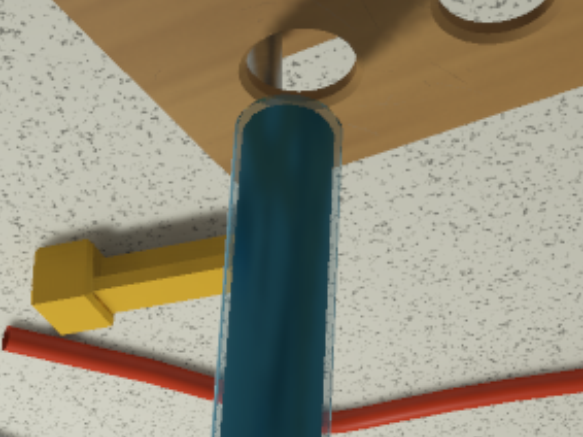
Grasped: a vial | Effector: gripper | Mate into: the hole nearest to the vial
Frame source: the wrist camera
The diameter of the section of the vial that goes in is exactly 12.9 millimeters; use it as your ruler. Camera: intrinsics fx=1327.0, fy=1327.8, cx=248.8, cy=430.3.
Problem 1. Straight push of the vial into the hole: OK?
No. Swing the vial's back end 3° right and 2° to the near side, pivoting on its tip. Move the vial 1.6 mm right. Then slide it straight in.

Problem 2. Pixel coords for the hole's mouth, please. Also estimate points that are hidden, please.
(301, 72)

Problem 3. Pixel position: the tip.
(289, 123)

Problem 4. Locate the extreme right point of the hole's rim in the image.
(357, 70)

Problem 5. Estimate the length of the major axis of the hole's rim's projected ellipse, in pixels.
111

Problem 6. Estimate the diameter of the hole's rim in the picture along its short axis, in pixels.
73

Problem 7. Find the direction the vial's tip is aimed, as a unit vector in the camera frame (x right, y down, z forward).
[0.06, -0.92, 0.38]

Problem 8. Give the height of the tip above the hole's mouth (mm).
7.8

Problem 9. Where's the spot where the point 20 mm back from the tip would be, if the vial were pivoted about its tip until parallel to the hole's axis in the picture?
(291, 268)

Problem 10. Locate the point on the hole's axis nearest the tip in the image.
(302, 124)
